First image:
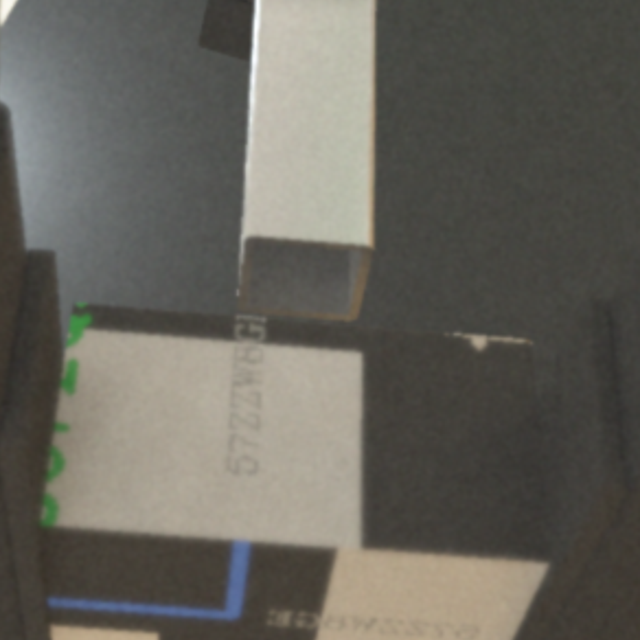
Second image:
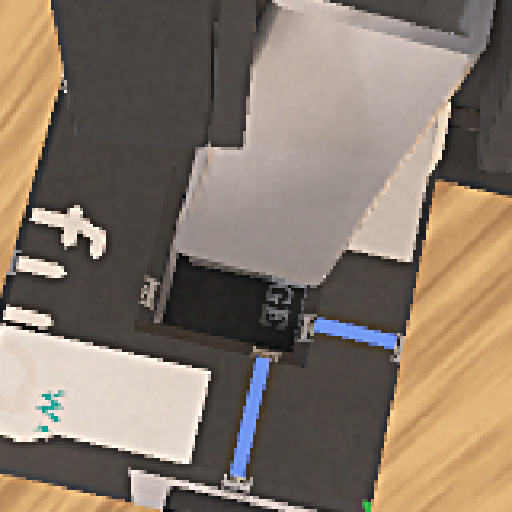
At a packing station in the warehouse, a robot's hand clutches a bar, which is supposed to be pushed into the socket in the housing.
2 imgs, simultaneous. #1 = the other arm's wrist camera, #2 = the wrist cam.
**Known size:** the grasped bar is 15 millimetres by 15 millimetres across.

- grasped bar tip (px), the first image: x=303, y=279
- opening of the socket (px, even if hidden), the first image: x=282, y=425
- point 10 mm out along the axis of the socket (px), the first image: x=285, y=356
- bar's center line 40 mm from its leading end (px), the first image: x=311, y=34
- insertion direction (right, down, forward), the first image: [-0.04, 0.85, -0.53]
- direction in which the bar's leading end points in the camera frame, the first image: [-0.04, 0.89, -0.45]
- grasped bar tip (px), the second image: x=264, y=197
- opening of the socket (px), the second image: x=238, y=264
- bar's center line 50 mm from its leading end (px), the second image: x=350, y=24
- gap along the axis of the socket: 21 mm
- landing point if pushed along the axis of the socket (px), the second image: x=255, y=253
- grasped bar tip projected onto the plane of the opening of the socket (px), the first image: x=298, y=419
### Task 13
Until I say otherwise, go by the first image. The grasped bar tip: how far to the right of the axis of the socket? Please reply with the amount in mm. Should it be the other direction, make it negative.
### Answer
2
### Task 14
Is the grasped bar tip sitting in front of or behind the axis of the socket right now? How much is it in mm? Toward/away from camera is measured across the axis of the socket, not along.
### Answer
in front, 1 mm
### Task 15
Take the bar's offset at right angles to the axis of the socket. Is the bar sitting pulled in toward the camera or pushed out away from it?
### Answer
Pulled in toward the camera, 1 mm.
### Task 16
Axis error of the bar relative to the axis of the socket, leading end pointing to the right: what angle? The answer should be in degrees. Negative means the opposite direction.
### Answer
0
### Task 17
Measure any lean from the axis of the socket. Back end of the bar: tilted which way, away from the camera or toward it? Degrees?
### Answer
Toward the camera, 5°
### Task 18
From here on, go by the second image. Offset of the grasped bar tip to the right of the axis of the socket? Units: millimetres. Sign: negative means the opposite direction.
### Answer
2
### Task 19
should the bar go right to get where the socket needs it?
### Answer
no
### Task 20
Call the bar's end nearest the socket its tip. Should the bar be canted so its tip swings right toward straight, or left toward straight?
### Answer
Right
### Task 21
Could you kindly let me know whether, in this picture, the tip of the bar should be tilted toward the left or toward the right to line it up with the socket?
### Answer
The tip should be tilted toward the right.
